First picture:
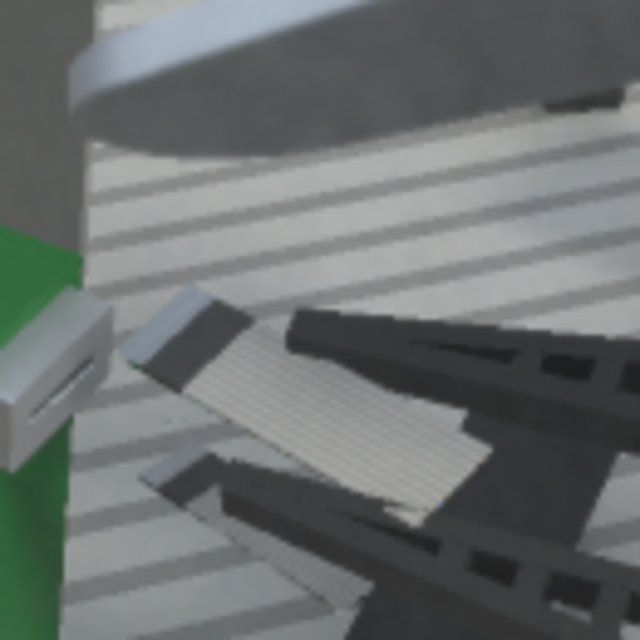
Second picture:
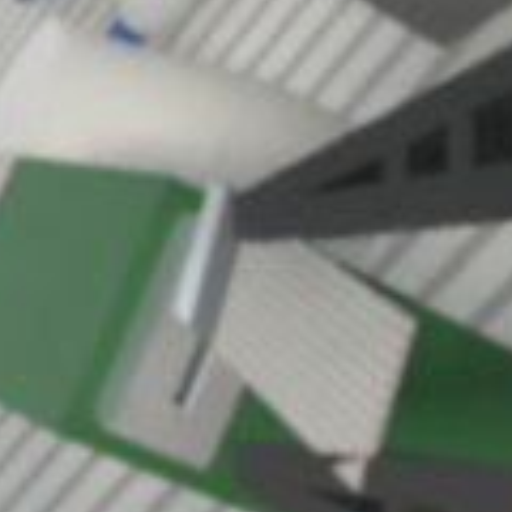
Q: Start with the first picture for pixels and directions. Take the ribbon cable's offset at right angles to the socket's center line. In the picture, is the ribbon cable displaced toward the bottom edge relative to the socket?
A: No

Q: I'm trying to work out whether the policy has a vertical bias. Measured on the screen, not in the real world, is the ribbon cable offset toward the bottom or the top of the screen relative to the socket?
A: Top

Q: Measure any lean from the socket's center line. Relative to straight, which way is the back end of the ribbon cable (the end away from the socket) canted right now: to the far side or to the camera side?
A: Camera side

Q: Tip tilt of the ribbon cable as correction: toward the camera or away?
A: As correction, the tip should be tilted 9° toward the camera.

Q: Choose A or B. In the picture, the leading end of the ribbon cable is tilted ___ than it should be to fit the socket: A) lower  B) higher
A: B

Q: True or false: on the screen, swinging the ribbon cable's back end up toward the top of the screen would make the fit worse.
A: False

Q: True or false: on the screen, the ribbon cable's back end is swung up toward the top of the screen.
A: False

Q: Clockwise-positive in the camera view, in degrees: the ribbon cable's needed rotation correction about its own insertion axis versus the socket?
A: 14°

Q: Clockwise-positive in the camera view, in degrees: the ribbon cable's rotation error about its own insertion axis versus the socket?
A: -14°

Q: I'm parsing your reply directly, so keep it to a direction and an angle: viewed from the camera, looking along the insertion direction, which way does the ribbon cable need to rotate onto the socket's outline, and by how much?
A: clockwise 14°

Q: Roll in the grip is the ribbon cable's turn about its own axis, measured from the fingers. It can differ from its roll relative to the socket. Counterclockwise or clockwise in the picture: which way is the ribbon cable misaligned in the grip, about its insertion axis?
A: clockwise

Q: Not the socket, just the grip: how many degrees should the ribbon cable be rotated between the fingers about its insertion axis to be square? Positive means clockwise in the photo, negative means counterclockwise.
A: -10°

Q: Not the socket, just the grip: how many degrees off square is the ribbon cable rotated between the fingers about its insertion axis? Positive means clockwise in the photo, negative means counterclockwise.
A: 10°
